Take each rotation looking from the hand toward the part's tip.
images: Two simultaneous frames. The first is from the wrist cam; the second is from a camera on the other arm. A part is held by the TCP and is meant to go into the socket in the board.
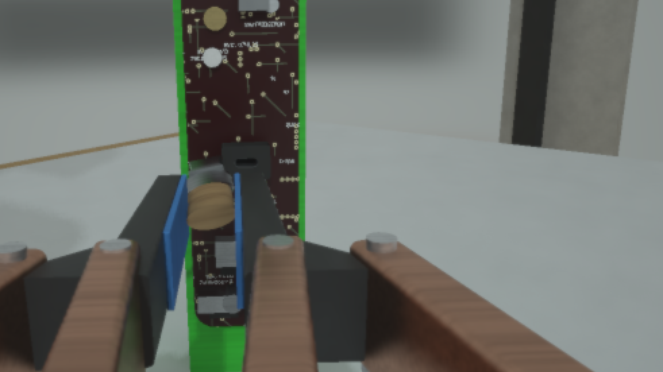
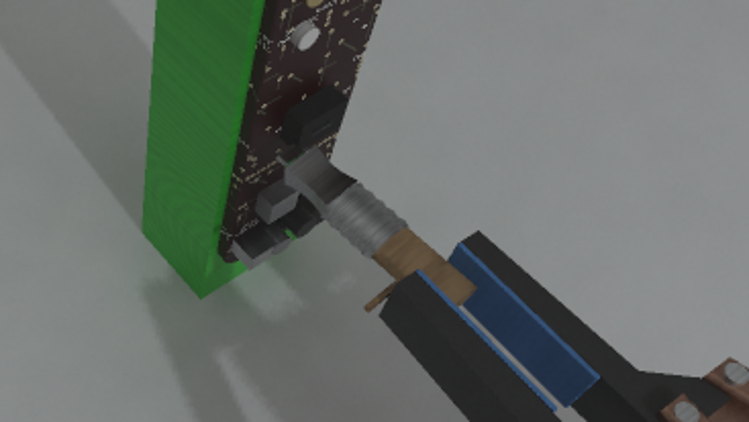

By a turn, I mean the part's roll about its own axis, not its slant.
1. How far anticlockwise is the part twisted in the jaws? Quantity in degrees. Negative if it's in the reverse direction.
+10
